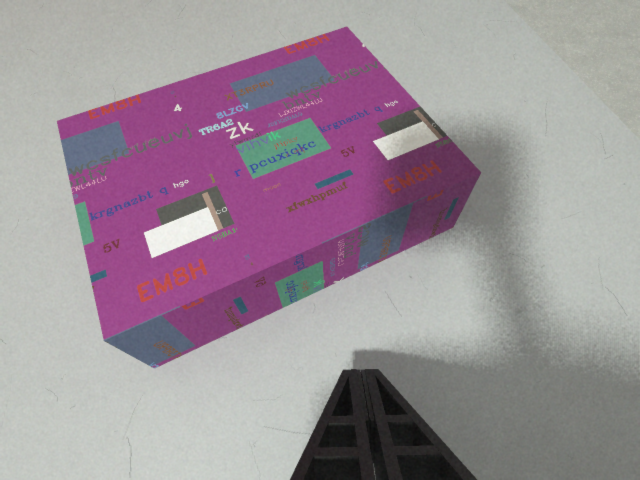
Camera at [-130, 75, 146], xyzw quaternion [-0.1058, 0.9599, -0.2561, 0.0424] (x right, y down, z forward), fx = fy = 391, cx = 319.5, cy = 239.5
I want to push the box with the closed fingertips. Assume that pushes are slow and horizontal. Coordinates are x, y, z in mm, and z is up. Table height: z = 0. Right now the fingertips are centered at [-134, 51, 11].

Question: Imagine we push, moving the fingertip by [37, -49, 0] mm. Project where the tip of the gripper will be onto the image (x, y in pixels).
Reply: [291, 240]

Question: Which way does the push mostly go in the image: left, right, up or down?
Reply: up

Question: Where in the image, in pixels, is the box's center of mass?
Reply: [262, 176]

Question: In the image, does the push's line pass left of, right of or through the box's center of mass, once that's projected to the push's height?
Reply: Through it

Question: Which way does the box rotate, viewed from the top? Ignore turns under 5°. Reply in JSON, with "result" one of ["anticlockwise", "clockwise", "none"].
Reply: {"result": "none"}
